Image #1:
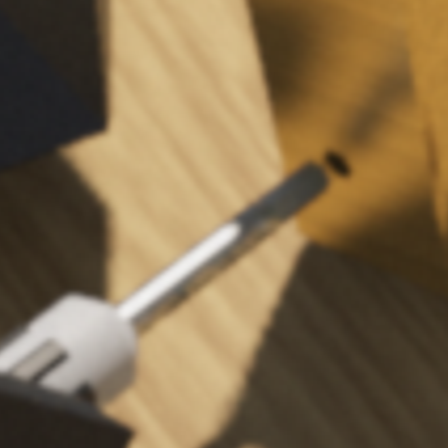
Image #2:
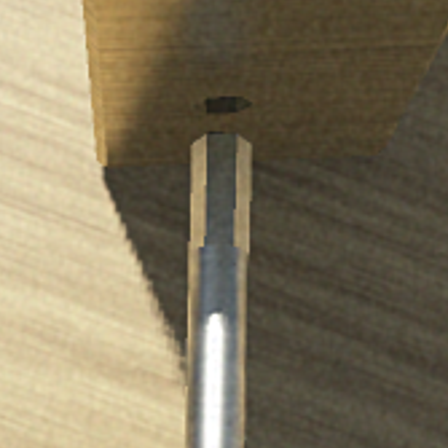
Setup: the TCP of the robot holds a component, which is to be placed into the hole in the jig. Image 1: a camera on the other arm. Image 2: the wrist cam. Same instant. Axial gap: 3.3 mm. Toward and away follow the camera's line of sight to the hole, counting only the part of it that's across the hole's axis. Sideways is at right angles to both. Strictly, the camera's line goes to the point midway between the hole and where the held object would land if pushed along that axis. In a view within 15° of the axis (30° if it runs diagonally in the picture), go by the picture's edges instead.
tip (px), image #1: (319, 174)
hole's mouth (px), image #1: (337, 164)
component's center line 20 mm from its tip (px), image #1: (210, 257)
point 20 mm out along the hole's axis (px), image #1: (242, 261)
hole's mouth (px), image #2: (223, 105)
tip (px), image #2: (222, 140)
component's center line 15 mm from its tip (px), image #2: (217, 312)
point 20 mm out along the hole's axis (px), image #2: (235, 337)
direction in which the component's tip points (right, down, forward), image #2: [0.03, -0.99, 0.14]
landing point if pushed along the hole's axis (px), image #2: (220, 102)
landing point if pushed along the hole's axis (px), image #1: (334, 158)

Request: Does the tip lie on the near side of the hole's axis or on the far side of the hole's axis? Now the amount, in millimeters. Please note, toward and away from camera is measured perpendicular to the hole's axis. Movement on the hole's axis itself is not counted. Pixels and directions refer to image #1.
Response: 0.5 mm to the near side

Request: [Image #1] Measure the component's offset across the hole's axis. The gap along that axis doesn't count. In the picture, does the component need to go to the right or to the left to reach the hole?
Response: It needs to go to the right.

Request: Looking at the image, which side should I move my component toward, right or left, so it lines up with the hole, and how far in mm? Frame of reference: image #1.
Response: Right, 0.8 mm

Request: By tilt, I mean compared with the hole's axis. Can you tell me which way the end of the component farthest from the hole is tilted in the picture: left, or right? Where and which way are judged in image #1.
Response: Left

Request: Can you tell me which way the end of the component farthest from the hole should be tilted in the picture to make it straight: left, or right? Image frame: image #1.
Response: Right

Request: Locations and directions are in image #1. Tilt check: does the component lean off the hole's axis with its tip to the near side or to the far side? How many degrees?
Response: 1 degree to the far side
